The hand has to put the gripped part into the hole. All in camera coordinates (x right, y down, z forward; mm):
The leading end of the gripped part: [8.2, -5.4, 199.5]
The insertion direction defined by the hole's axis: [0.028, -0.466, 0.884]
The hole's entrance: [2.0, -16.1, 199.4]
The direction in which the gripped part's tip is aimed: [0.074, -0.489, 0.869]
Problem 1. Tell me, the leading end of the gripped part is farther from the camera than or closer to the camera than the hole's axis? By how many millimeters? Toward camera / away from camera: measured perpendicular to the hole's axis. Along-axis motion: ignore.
10 mm farther
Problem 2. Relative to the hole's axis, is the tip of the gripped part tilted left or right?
Right
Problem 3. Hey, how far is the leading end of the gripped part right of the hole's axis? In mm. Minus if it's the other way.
6
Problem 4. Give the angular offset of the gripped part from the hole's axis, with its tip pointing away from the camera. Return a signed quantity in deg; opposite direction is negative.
-2
